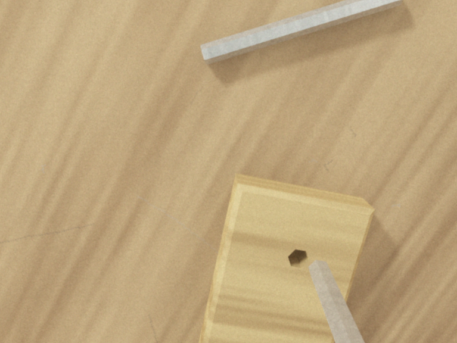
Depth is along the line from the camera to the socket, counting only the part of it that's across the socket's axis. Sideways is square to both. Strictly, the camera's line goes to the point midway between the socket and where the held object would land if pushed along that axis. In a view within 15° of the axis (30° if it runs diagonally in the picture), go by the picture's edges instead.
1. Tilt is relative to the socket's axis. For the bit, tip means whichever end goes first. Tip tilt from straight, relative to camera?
2° away from the camera.
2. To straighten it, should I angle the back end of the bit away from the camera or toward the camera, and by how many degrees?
Away from the camera, 2 degrees
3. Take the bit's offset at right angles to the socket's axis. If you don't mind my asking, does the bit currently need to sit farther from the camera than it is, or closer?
farther
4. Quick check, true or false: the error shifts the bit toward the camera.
True
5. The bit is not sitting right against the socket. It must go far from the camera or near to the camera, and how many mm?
Far from the camera, by 2.3 mm.
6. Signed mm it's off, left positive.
-3.4 mm
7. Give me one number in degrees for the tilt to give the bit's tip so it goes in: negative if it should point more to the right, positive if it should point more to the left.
+2°
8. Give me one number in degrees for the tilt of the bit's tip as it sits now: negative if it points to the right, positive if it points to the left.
-2°
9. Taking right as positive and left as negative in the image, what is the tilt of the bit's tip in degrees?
2°
